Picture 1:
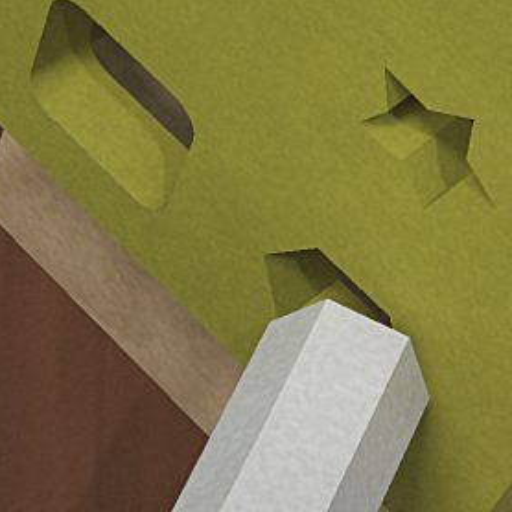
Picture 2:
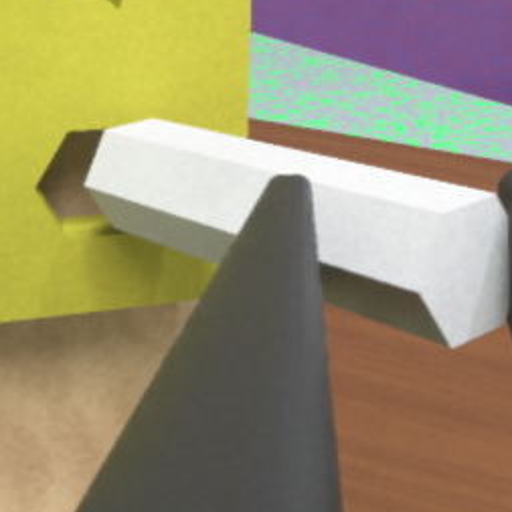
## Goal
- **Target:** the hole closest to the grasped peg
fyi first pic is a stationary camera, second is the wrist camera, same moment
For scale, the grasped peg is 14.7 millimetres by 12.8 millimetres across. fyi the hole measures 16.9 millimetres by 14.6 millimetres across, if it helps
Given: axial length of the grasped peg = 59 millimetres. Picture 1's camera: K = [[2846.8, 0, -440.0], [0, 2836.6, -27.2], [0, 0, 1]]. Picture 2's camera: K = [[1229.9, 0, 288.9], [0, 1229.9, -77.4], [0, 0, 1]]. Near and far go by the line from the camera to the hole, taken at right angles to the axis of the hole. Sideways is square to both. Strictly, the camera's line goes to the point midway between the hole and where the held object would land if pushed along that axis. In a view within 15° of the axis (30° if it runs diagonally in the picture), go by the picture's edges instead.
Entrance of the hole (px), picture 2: (99, 182)
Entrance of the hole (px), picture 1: (332, 321)
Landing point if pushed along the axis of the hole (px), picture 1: (371, 341)
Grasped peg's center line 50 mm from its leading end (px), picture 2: (406, 250)
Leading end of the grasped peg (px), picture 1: (349, 359)
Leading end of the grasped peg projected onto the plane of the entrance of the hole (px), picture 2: (129, 165)
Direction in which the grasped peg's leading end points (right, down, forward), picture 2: [-0.64, 0.00, 0.77]
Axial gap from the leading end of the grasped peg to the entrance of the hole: 2.8 mm
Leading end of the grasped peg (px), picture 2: (133, 172)
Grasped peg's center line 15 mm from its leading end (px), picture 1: (287, 485)
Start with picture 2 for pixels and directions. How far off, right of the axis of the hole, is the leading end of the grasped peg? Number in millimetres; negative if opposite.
4.4
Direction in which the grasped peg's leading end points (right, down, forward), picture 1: [0.51, -0.63, 0.59]
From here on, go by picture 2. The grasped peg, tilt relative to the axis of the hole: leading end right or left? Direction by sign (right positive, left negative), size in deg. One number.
-21
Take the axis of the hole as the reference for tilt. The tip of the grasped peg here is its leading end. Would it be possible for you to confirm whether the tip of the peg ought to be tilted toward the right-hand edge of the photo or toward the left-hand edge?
It ought to be tilted toward the right-hand edge.
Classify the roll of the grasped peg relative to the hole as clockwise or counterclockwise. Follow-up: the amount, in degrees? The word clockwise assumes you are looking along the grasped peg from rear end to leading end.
Counterclockwise, 4 degrees
